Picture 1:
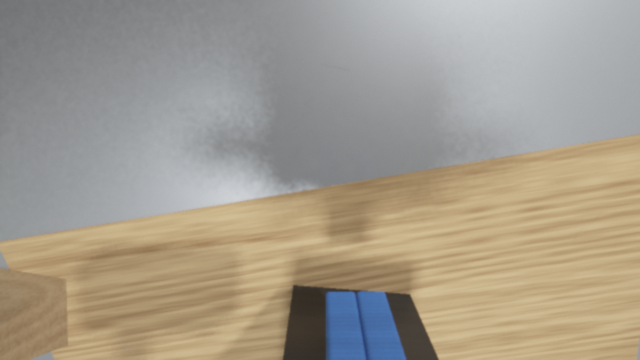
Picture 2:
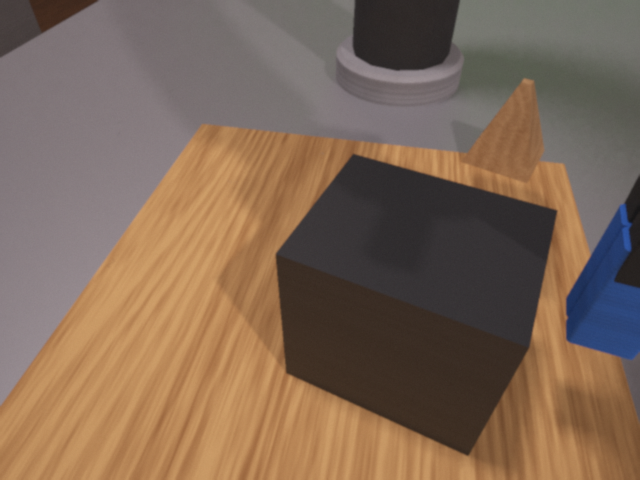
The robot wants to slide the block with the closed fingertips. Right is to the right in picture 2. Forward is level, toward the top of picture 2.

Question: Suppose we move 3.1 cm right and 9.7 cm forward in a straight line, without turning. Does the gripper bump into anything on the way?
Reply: No.
